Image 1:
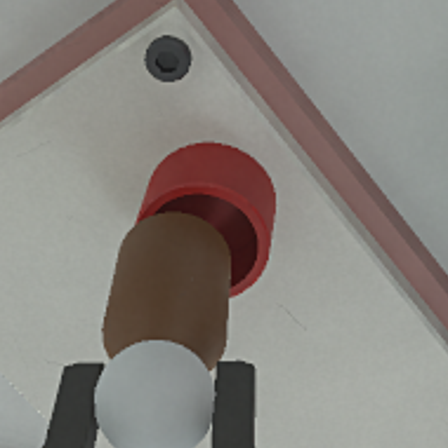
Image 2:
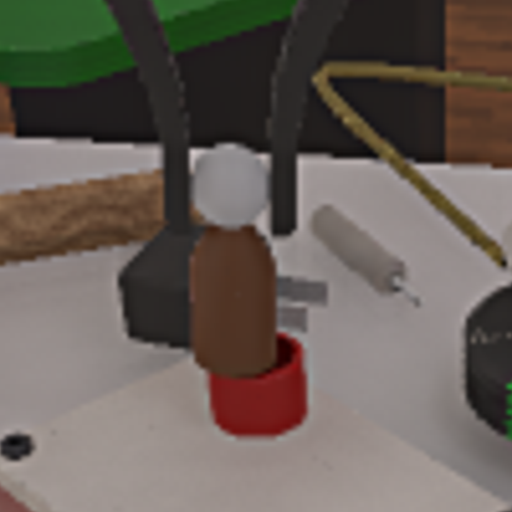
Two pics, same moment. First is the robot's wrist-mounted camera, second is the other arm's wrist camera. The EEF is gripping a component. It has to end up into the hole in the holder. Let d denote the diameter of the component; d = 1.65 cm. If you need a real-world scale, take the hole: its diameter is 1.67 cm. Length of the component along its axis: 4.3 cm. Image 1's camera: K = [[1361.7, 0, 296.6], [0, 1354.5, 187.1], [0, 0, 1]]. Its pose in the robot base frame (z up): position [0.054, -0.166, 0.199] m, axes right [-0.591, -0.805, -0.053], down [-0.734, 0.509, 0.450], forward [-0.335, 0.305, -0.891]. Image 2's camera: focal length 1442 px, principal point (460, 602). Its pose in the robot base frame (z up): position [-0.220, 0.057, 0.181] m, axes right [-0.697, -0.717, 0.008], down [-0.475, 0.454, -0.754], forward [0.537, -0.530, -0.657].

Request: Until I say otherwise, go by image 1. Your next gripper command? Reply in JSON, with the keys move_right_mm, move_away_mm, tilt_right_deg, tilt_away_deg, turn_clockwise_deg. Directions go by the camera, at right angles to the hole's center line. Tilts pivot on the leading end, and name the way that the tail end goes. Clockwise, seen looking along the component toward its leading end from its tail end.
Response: {"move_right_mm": 3.1, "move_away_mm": -3.3, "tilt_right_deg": -3, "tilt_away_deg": 2, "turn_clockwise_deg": 0}
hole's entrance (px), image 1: (201, 244)
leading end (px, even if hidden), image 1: (174, 261)
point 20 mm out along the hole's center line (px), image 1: (183, 318)
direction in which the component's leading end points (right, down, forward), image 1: [-0.02, -0.43, 0.90]
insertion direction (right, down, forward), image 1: [0.05, -0.45, 0.89]
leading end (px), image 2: (235, 357)
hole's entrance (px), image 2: (254, 353)
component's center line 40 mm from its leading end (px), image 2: (229, 165)
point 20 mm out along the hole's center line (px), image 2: (245, 263)
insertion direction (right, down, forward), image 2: [-0.01, 0.75, 0.66]
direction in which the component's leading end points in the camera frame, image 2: [-0.07, 0.77, 0.63]
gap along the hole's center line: 0.7 mm
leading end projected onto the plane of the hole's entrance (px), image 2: (235, 361)
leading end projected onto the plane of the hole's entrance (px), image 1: (175, 258)
